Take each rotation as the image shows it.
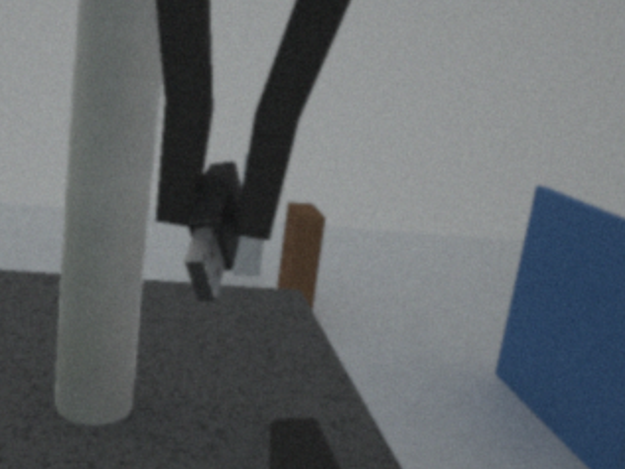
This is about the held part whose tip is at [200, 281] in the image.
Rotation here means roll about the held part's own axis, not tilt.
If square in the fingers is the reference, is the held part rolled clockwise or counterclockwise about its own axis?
Counterclockwise
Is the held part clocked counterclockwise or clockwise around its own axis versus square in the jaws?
Counterclockwise
